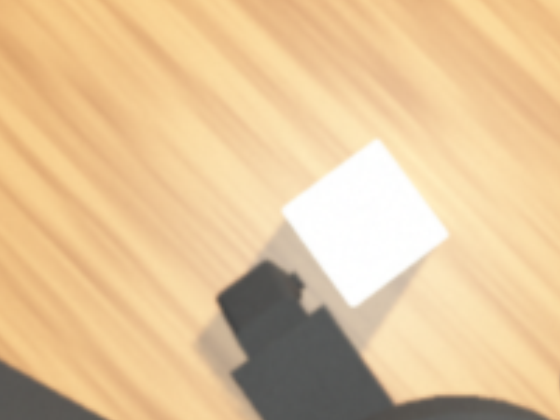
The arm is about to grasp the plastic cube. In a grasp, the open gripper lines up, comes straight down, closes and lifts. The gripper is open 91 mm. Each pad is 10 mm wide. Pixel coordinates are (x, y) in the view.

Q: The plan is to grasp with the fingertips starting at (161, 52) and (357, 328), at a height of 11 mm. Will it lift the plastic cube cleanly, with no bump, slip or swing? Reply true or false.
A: false
